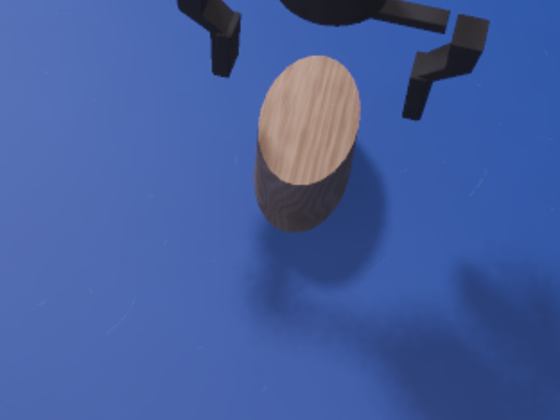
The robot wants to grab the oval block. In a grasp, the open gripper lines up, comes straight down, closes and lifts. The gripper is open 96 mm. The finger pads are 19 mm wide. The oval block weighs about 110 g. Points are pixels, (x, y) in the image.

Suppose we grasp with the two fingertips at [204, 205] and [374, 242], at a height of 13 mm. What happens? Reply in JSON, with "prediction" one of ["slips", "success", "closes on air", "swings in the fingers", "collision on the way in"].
{"prediction": "slips"}
